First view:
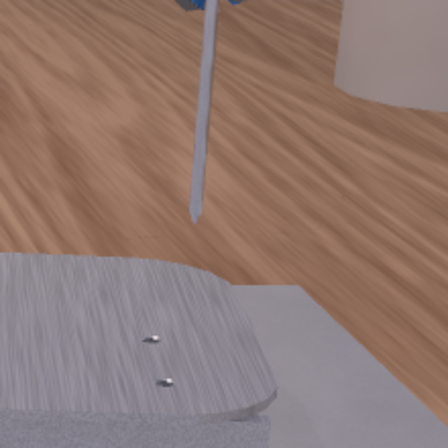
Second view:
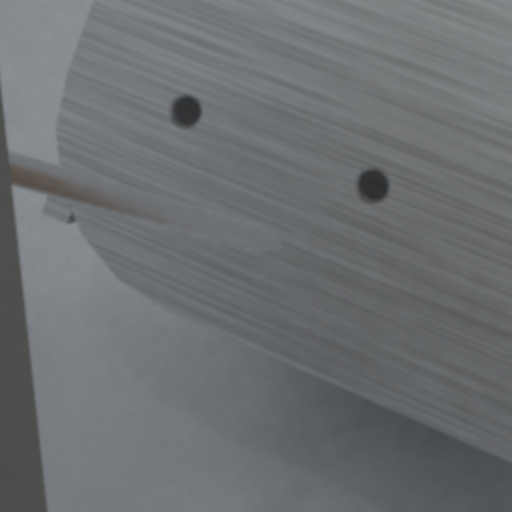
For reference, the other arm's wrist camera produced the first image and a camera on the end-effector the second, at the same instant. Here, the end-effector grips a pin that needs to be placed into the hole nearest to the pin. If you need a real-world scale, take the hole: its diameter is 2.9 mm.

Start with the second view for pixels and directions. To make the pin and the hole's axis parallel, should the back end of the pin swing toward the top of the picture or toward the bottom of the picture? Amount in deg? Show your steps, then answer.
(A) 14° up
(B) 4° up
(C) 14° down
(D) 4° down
Tip at (282, 246)
30 mm back along its center line: (25, 172)
If it were straight, that would be at (186, 291)
The difference has a component of 110.1 px toward the top of the picture
At about 15.6 px/mm, that's 110.1 / 15.6 = 7.1 mm
Its back end leans asin(7.1 / 30) = 14° that way, so its tip points toward the bottom of the picture
Final answer: C
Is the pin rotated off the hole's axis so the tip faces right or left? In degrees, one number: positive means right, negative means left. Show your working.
Tip at (282, 246)
30 mm back along its center line: (25, 172)
If it were straight, that would be at (186, 291)
The difference has a component of 178.2 px left
At about 14.54 px/mm, that's 178.2 / 14.54 = 12.3 mm
Its back end leans asin(12.3 / 30) = 24° that way, so its tip points right
Final answer: 24
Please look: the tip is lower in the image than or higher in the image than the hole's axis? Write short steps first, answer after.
Tip at (282, 246), hole at (372, 185)
Gap along the axis ≈ 21.2 mm
Pushed straight in, it lands at (326, 224)
Its miss has a component of 40.3 px toward the bottom of the picture
Scale that way ≈ 10.68 px/mm
Offset = 40.3 / 10.68 = 3.8 mm
Final answer: Lower
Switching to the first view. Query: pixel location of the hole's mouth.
(151, 339)
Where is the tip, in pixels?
(194, 223)
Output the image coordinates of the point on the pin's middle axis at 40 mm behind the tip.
(210, 26)
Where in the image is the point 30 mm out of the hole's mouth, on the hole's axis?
(165, 165)
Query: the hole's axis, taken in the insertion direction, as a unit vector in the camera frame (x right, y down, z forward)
[-0.06, 0.95, 0.32]
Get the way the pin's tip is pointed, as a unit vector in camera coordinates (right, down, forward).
[-0.01, 0.69, 0.73]
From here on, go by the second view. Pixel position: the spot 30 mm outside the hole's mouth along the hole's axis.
(315, 208)
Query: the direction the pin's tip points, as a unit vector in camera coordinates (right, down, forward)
[0.62, 0.34, 0.70]
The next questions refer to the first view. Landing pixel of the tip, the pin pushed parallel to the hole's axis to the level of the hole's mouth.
(183, 346)
